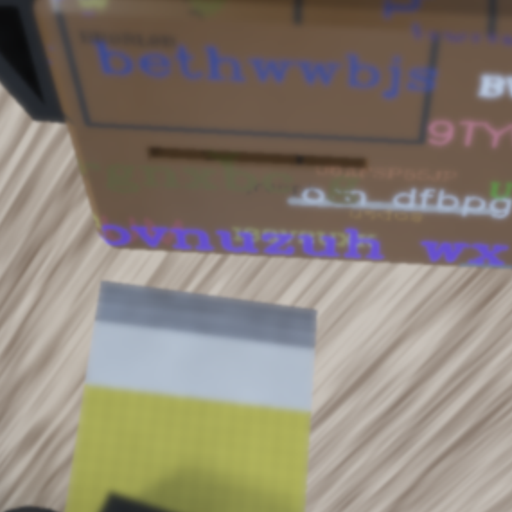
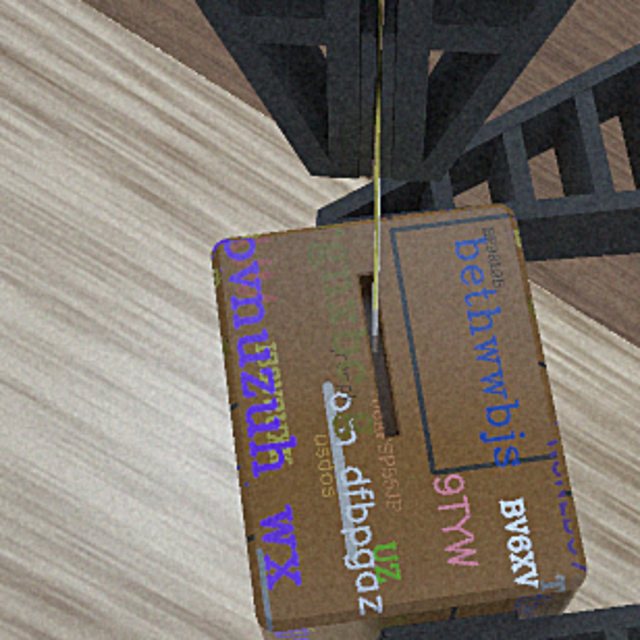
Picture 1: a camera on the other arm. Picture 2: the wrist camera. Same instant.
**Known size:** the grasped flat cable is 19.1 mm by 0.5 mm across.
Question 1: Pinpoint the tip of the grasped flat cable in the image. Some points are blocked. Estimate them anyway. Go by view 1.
[210, 296]
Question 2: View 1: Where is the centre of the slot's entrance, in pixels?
[258, 160]
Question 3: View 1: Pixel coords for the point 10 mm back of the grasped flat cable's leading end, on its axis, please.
[199, 398]
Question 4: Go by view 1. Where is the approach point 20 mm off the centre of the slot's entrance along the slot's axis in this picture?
[240, 346]
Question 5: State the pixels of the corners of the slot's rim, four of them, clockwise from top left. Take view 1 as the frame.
[149, 148], [365, 160], [364, 171], [151, 159]
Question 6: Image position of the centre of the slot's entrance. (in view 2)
[378, 353]
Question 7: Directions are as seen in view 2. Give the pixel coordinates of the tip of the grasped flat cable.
[376, 267]
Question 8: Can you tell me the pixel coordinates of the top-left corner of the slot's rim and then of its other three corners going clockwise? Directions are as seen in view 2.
[358, 275], [372, 273], [399, 434], [384, 436]
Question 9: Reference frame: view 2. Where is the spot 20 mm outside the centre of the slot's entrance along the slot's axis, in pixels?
[380, 273]
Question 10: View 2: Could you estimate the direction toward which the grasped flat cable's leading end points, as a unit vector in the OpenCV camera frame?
[-0.01, 0.31, 0.95]
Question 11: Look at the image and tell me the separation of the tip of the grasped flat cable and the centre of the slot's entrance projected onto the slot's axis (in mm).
15.2
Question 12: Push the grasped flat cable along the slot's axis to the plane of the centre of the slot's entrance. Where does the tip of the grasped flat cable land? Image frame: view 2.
[375, 329]
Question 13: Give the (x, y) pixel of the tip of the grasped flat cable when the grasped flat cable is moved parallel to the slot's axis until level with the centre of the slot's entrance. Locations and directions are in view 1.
[225, 157]
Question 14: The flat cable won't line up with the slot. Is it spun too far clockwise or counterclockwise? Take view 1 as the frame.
It's spun 9° too far clockwise.
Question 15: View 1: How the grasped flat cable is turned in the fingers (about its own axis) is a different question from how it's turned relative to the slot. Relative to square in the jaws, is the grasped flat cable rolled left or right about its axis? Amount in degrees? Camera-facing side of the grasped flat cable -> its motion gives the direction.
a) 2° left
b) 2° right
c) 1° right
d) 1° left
a
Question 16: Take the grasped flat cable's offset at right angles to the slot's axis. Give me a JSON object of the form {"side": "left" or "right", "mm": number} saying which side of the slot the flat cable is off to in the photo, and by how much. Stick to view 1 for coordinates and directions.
{"side": "left", "mm": 3.1}
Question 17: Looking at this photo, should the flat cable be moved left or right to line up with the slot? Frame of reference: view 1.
It should be moved right.
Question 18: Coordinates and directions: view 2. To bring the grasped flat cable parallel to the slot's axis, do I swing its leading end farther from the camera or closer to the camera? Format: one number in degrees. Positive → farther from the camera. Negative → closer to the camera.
0
